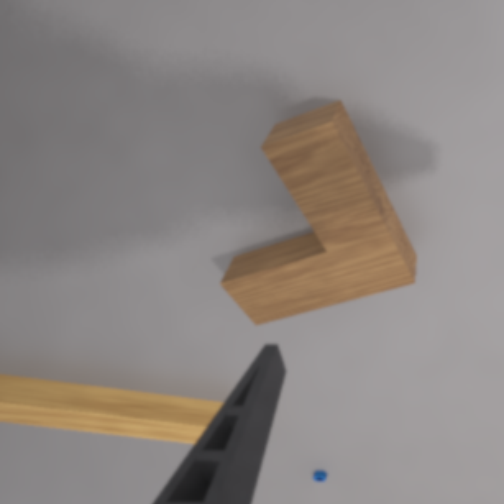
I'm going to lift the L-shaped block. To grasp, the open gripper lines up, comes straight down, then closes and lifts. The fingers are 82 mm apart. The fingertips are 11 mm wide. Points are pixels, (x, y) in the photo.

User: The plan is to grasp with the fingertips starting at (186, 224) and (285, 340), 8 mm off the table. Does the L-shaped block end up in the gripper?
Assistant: Yes.
